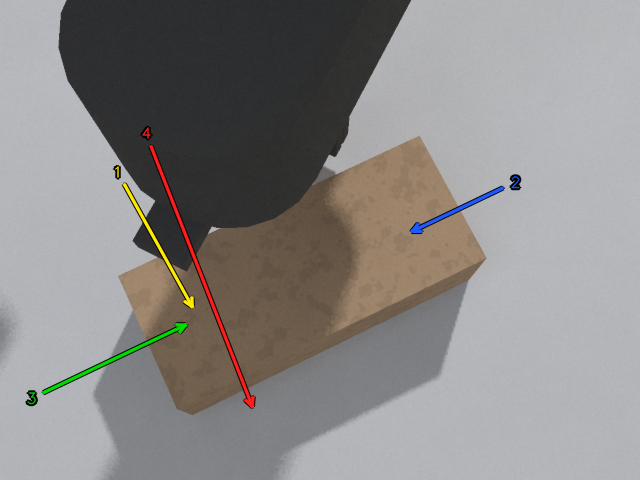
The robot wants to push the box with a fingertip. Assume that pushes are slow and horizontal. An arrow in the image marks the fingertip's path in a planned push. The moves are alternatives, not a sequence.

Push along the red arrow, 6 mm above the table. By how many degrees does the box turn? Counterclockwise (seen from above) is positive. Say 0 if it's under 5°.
50

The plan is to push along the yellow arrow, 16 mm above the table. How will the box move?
It slides, and turns counterclockwise by about 20° (seen from above).
